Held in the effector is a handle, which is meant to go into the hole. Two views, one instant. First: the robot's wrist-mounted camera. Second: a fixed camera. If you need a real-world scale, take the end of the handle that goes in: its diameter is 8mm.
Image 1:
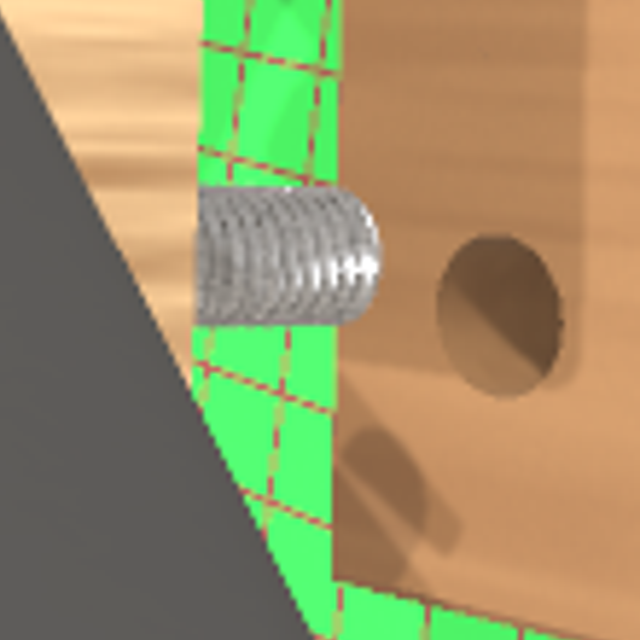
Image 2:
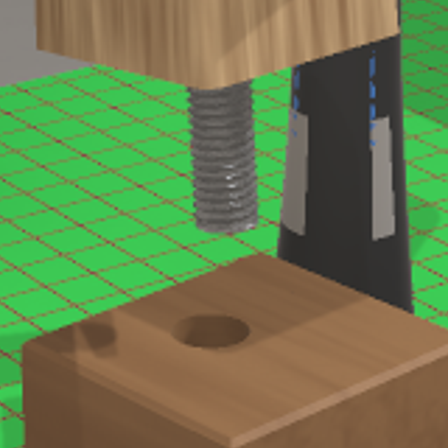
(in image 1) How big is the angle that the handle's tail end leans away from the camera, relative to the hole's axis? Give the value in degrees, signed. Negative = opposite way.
4.7

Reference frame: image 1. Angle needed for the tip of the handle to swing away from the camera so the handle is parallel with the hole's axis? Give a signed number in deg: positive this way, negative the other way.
4.7

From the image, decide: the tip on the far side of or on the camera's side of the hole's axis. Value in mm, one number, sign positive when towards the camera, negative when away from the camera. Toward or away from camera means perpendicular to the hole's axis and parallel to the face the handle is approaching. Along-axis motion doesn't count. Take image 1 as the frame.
-0.5

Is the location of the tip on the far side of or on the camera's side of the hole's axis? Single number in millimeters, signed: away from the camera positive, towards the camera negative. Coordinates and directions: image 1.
0.5
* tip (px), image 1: [337, 255]
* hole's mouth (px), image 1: [498, 316]
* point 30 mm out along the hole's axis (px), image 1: [117, 336]
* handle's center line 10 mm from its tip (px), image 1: [198, 256]
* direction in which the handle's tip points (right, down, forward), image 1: [0.86, 0.08, 0.51]
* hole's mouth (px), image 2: [210, 331]
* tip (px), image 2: [227, 224]
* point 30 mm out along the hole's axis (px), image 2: [209, 94]
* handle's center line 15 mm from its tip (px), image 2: [220, 102]
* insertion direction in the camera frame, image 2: [0.00, 0.91, 0.42]
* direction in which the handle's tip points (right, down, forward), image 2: [0.05, 0.93, 0.35]
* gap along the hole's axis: 12.5 mm
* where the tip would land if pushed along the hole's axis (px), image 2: [227, 319]
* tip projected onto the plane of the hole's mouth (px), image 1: [485, 250]

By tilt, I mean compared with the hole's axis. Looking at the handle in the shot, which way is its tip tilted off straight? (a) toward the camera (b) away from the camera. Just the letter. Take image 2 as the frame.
a

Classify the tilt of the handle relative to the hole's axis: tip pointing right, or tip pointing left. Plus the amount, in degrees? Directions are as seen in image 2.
2.9° right

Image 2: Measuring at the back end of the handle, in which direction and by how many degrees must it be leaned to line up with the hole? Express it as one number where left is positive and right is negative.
-2.9°
